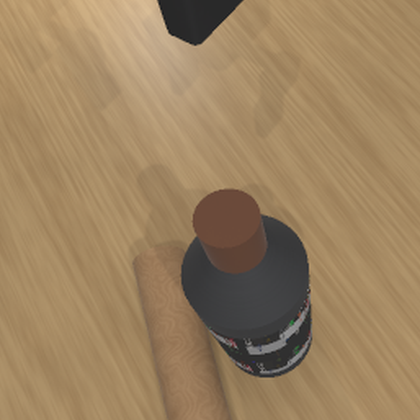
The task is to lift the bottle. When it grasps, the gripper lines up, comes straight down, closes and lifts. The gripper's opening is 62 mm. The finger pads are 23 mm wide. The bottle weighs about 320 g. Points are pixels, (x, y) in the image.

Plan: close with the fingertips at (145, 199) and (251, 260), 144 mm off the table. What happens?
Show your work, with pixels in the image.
Way in: a finger hits the bottle at (259, 225).
Answer: A finger hits the bottle on the way in.
